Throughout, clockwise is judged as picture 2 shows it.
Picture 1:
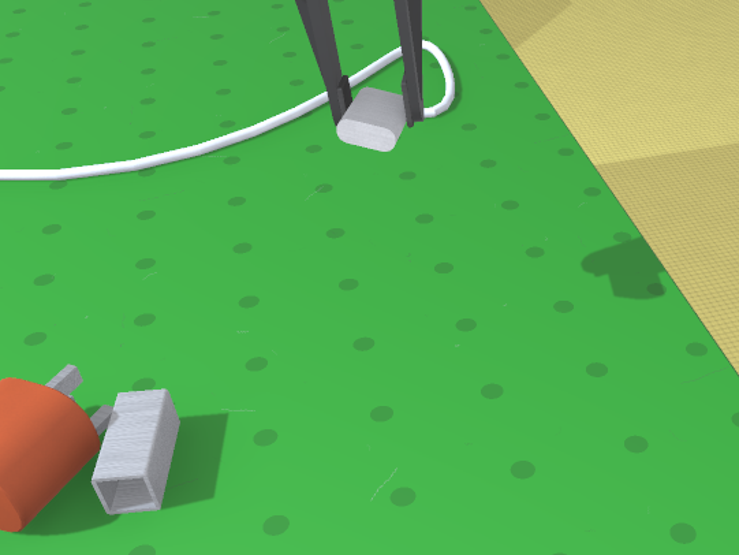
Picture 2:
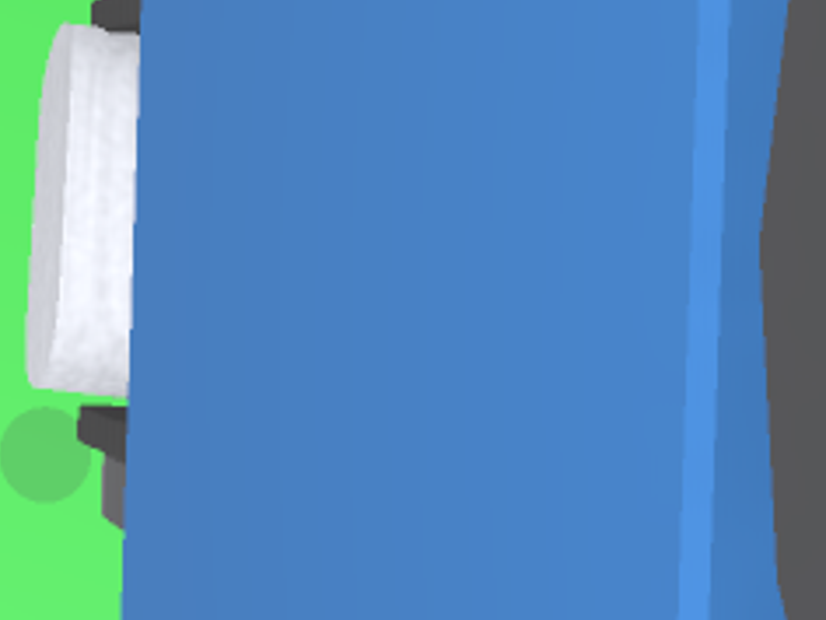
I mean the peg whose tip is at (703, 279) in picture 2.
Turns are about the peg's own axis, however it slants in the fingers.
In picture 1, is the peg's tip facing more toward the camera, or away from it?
Toward
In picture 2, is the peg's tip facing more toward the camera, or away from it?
Away
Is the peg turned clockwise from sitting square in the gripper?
No
